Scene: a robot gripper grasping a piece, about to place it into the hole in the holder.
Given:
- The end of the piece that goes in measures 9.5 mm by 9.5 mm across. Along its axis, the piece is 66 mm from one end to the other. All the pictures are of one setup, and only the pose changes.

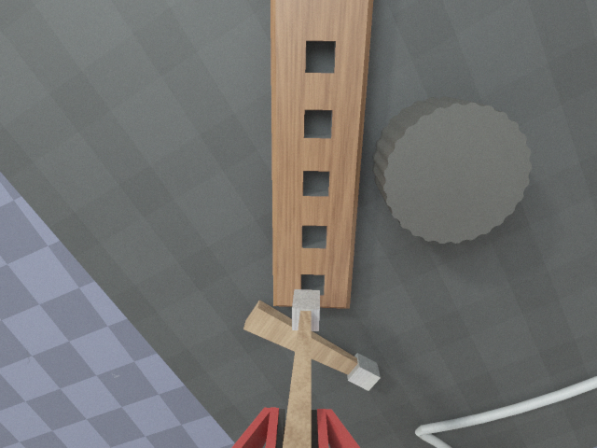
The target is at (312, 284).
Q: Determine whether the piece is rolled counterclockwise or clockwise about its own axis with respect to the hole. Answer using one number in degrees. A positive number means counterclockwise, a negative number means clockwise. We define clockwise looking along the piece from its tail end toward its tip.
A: 0.0
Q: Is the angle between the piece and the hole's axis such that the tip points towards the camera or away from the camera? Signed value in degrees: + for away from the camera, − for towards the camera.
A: -2.9
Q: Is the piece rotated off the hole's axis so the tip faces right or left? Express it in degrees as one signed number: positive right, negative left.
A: 1.3

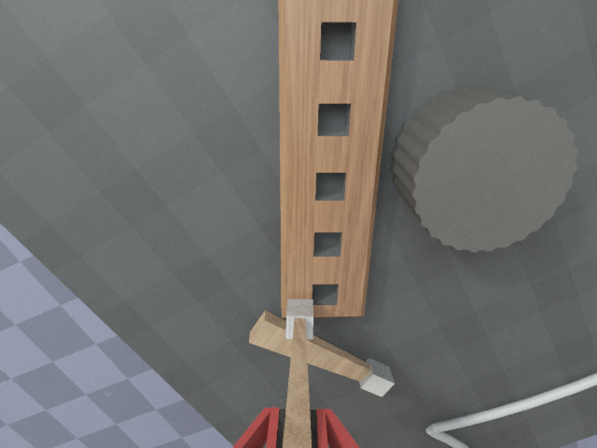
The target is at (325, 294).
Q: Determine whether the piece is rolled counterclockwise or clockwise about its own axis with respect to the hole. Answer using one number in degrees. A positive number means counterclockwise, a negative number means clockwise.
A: -0.4
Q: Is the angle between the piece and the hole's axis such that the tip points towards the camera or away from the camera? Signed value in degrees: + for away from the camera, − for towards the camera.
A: 6.6
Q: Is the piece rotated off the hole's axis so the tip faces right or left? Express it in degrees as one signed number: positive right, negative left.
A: 2.1

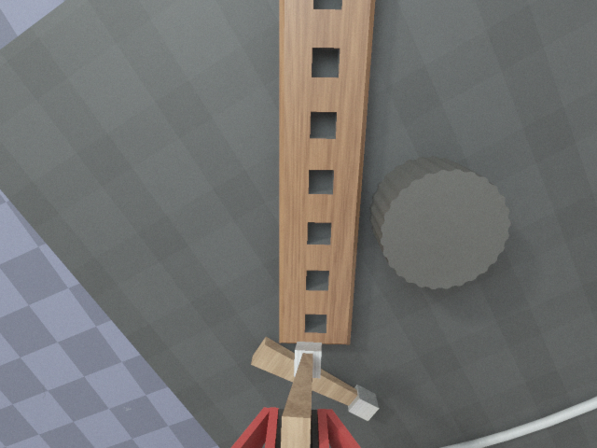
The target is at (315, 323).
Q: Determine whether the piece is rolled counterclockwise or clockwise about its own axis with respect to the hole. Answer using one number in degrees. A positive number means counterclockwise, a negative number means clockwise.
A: 0.0
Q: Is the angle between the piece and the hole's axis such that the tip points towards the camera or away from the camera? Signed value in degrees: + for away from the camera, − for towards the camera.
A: 21.1
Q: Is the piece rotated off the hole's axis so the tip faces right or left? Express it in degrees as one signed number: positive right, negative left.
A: 2.6

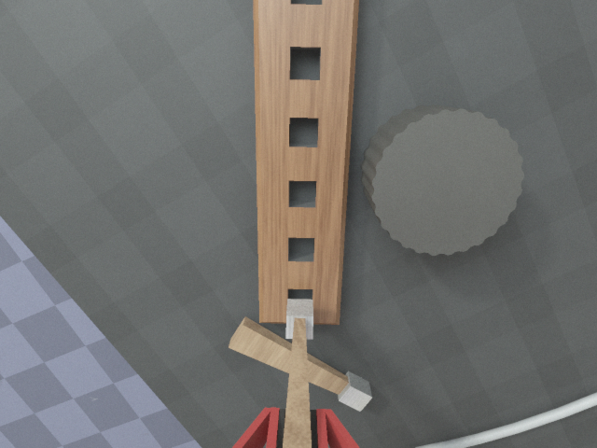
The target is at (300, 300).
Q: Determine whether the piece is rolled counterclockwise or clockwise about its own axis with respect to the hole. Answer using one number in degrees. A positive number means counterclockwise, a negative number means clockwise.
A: 0.0
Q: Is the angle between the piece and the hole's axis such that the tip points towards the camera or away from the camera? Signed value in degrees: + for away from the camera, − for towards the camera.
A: 0.0
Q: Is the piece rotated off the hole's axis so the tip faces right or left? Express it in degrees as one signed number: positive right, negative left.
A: 0.0

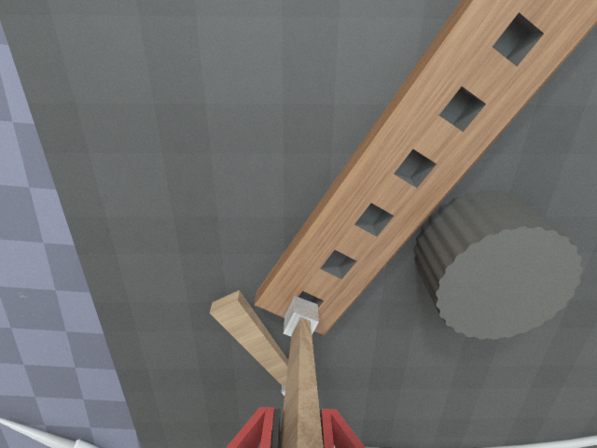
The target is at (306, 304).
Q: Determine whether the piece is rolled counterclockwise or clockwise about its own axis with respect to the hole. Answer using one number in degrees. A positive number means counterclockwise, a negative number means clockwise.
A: 8.1
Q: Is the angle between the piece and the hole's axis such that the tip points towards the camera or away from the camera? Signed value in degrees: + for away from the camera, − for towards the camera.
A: 10.0
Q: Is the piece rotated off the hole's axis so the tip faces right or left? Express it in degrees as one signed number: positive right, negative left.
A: 1.5

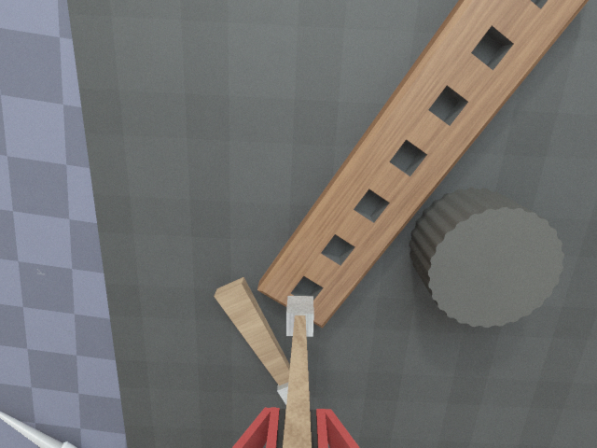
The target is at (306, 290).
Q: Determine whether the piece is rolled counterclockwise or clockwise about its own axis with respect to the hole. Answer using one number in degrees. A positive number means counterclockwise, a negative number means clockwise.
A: 32.7
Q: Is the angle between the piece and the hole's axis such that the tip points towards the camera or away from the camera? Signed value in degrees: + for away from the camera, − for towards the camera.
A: -1.7
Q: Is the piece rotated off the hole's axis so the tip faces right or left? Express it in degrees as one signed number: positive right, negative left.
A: 0.1

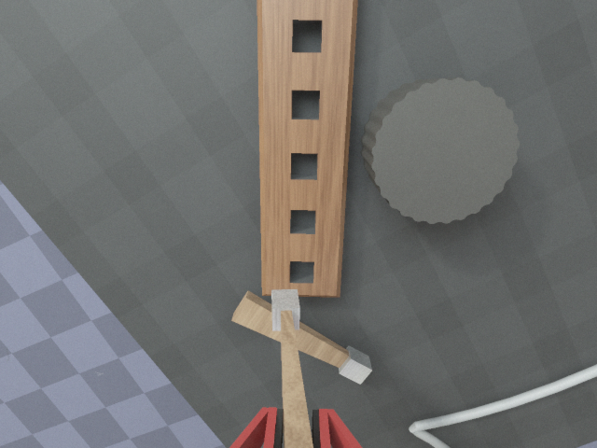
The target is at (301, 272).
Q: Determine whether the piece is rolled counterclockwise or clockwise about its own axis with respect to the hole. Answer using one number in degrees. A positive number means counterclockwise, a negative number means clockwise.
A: 0.0
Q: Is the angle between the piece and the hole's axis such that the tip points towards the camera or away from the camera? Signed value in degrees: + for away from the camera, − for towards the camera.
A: -4.9
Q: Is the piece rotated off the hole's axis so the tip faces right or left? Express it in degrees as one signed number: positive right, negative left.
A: -5.9

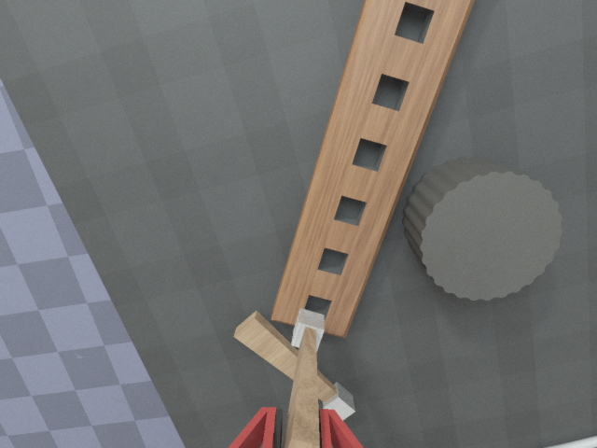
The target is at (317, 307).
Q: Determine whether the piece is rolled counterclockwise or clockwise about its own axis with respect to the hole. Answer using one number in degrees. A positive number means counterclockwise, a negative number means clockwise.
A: -0.1
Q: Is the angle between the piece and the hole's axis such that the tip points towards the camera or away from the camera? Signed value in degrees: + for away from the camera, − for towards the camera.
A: 6.5
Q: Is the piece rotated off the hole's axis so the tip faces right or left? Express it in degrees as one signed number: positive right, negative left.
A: 2.5
